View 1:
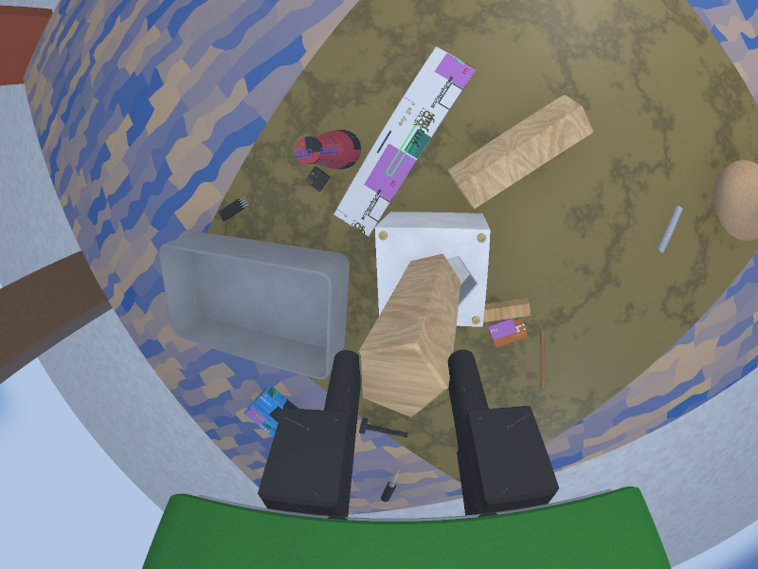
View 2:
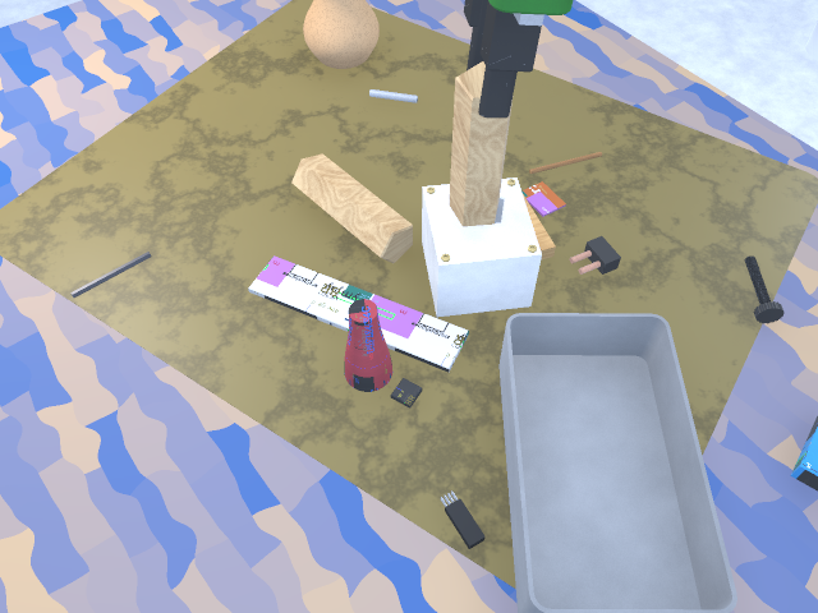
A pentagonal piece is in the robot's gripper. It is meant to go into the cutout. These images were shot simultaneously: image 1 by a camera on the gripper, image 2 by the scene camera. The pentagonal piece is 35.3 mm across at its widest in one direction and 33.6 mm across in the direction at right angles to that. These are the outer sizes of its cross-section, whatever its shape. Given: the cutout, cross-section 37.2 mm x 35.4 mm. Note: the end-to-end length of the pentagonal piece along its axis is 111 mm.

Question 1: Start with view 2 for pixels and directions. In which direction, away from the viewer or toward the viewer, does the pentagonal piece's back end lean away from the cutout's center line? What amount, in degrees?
toward, 2.9°

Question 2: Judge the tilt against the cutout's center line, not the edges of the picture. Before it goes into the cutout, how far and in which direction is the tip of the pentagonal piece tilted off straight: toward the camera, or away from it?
2.9° away from the camera

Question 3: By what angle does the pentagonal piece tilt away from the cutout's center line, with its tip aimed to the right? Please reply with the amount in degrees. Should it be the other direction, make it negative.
0.0

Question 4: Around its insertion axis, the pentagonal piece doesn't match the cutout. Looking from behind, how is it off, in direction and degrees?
Clockwise by 2.2°

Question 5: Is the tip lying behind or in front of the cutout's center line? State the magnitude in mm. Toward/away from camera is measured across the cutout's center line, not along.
in front, 12 mm
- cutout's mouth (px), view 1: [448, 283]
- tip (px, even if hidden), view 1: [432, 278]
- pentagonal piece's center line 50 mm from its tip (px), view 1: [422, 311]
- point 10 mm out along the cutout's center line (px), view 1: [448, 289]
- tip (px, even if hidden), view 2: [475, 210]
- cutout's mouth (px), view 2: [480, 207]
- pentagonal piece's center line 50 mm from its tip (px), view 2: [480, 158]
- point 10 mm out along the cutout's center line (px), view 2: [481, 197]
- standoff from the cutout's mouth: 8 mm
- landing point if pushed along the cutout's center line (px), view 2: [474, 218]
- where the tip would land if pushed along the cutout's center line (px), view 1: [433, 273]
